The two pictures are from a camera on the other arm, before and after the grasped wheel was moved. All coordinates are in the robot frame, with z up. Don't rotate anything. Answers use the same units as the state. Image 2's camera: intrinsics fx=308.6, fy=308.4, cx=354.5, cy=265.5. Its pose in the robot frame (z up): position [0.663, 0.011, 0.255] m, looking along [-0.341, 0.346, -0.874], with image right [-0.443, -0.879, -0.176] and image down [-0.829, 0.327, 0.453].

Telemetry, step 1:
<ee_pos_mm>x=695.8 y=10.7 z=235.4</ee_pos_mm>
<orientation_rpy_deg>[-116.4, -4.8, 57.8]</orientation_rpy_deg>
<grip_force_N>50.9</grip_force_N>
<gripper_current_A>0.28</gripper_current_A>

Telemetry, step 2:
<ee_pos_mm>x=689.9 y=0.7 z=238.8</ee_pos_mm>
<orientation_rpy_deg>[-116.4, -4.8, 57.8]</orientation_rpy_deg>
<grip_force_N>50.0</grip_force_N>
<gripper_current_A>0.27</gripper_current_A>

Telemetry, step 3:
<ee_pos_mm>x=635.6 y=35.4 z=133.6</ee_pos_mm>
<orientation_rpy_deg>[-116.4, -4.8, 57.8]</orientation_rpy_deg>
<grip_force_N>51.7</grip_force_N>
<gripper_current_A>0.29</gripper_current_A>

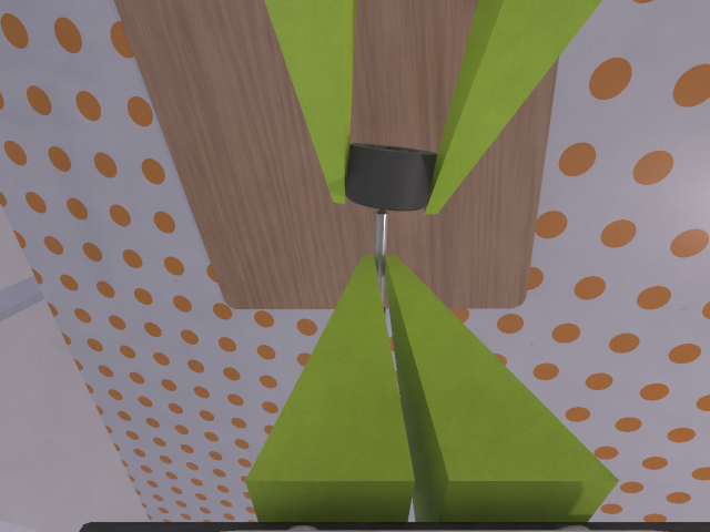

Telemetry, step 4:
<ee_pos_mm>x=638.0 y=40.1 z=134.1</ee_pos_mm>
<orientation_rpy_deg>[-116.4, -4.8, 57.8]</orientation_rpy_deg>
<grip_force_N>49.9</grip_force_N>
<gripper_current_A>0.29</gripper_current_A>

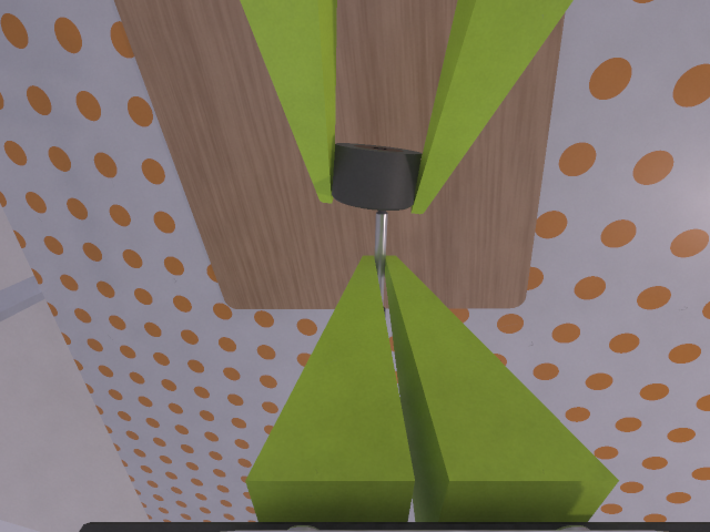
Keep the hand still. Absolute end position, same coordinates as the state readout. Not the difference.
x=638.0 y=40.1 z=134.1
